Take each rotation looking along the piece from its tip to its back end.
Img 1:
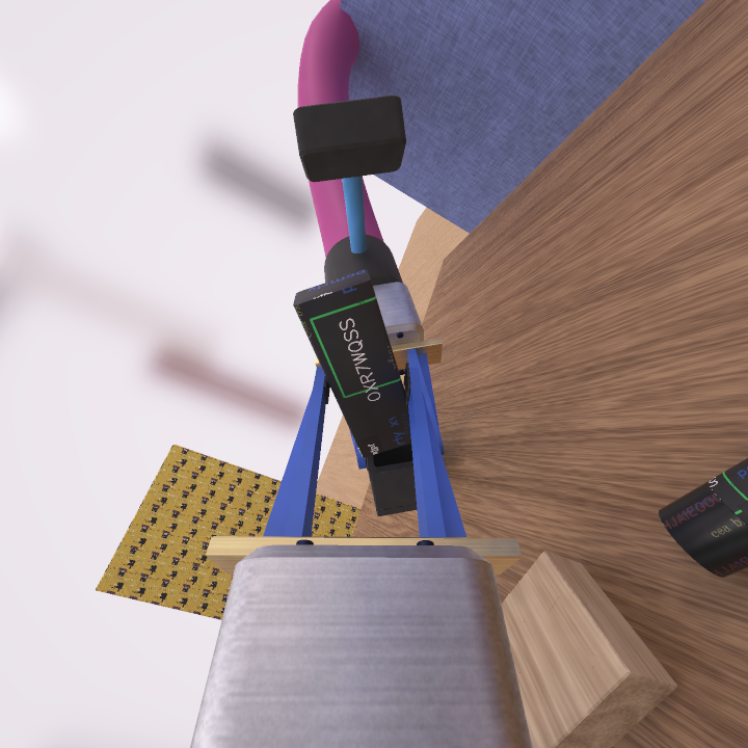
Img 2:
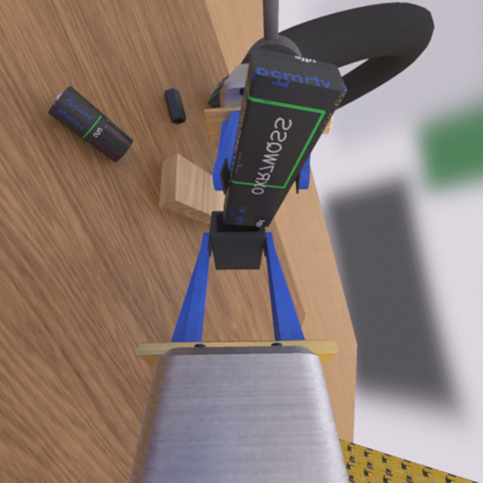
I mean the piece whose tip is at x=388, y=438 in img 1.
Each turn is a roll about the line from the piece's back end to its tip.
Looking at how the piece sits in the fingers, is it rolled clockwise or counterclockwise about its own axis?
Clockwise
